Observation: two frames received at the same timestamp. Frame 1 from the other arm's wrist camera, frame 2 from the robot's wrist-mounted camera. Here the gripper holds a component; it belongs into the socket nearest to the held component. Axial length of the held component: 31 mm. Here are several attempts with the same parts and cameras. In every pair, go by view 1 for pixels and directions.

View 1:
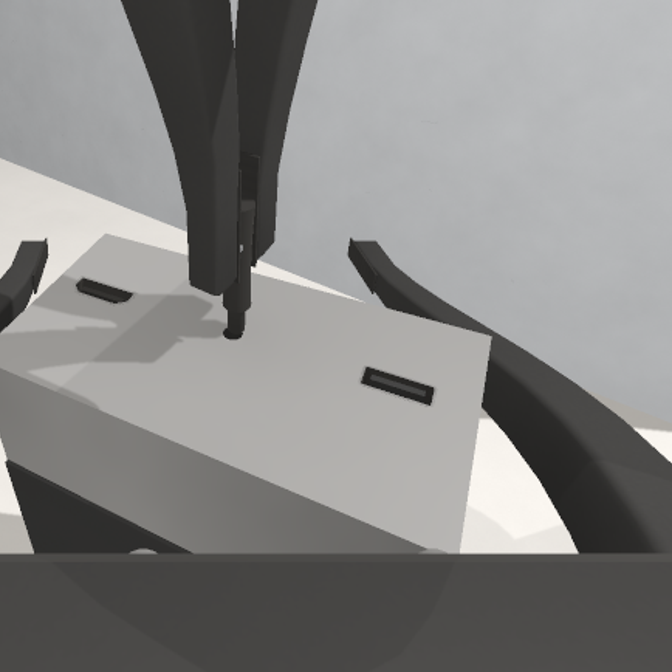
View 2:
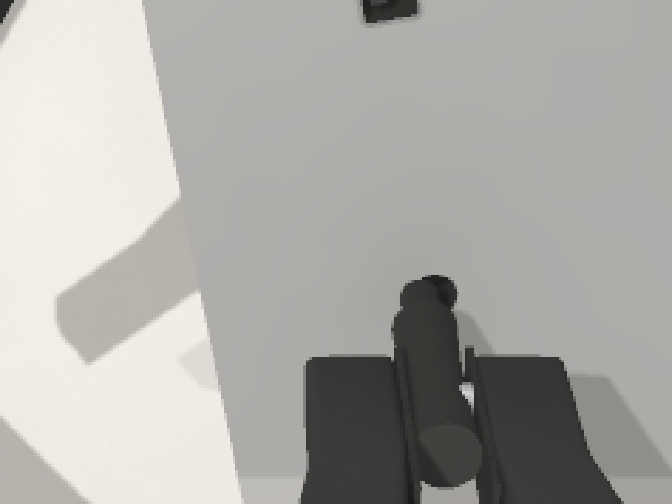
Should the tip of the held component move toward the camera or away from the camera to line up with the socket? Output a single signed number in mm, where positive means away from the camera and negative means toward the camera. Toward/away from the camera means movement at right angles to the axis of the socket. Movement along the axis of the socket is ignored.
-1.3
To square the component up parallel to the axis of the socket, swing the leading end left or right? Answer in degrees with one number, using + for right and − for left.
+1
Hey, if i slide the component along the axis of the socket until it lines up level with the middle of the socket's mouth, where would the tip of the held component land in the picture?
(236, 329)

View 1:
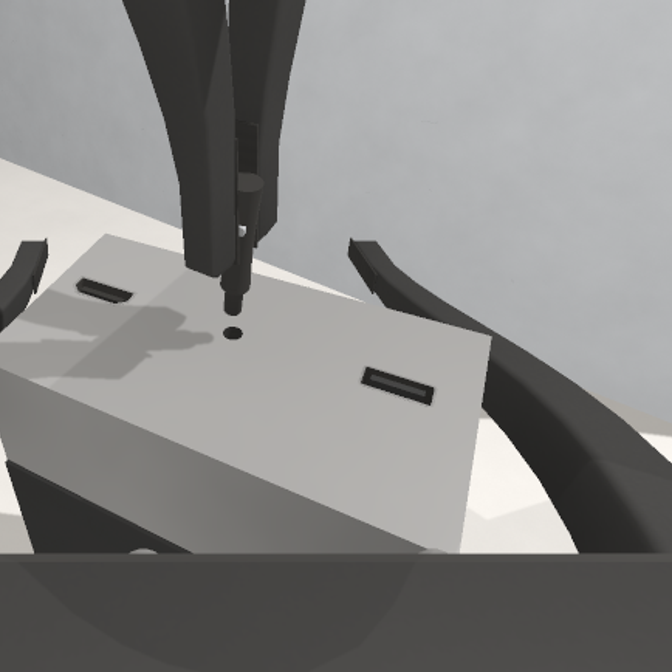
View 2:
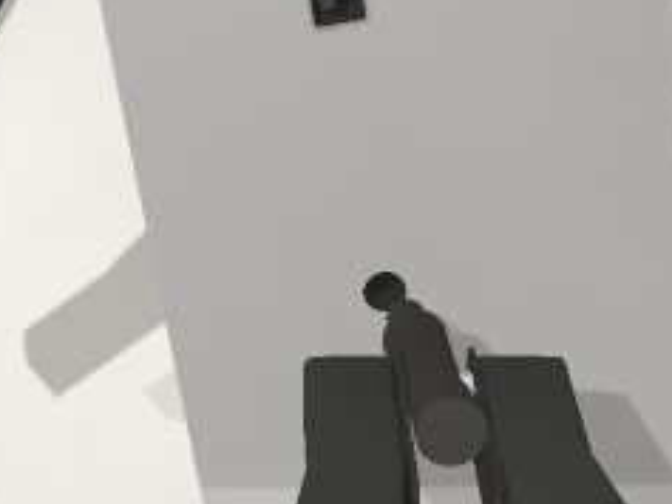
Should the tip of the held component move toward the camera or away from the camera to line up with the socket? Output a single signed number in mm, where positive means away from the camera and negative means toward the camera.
+1.5
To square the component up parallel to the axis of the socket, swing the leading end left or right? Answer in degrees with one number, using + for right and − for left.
+4
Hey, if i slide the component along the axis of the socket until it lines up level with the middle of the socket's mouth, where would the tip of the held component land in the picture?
(232, 338)

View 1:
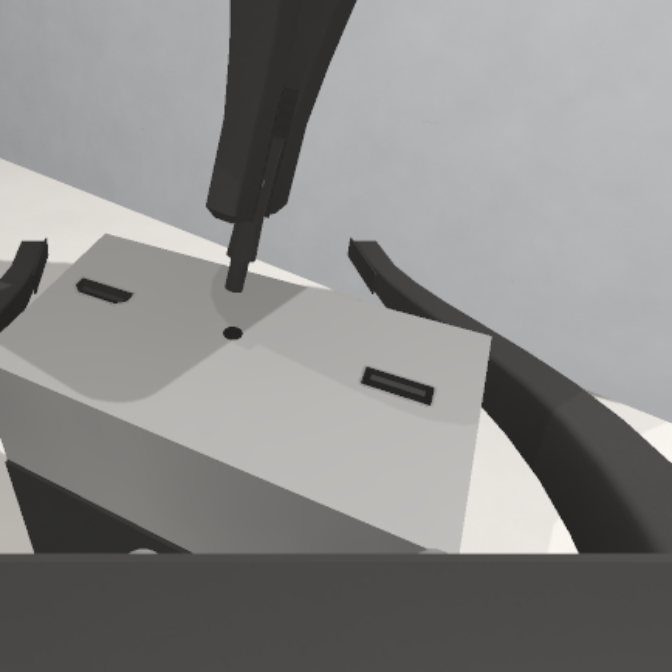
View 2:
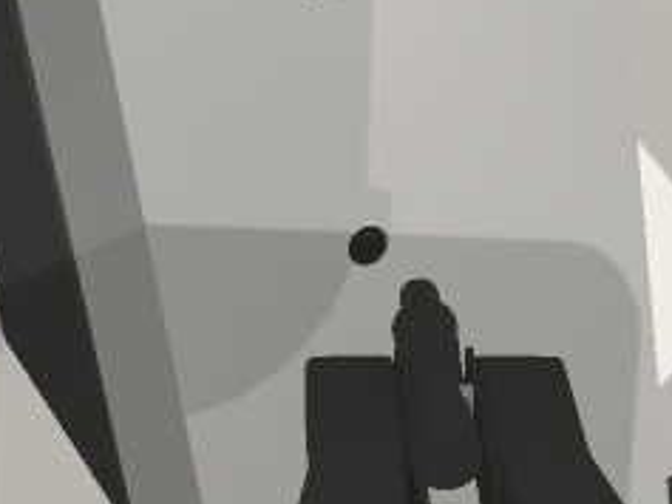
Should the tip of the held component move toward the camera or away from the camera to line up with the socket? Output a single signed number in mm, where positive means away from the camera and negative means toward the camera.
-0.1
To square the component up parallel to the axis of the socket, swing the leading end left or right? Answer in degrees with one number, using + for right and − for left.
+12
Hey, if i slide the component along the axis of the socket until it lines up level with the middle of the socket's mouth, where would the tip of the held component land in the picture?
(233, 333)

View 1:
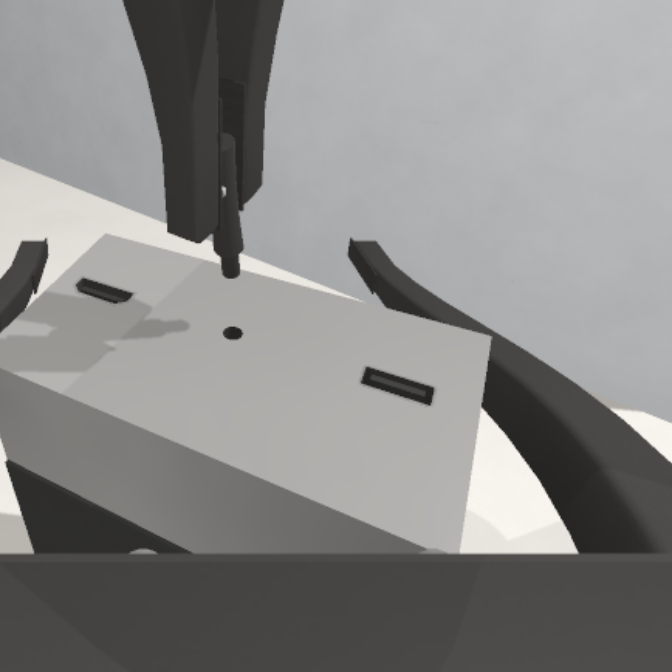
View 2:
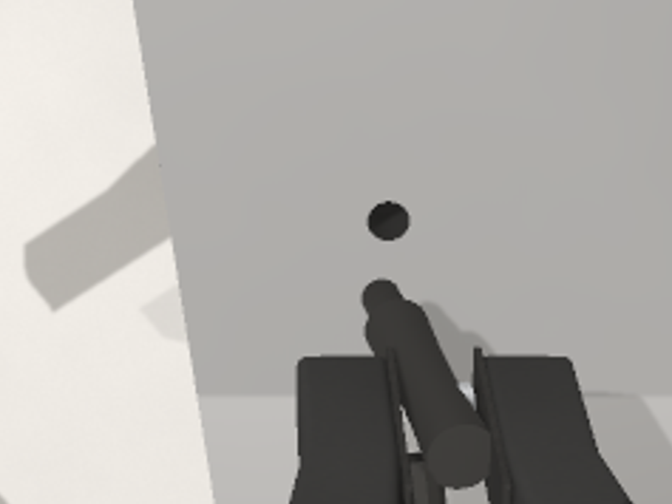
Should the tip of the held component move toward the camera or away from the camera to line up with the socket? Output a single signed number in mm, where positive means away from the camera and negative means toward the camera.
-2.0
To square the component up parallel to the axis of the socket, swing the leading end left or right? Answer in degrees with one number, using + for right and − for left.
-4
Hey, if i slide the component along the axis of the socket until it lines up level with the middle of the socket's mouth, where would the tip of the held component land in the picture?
(231, 326)
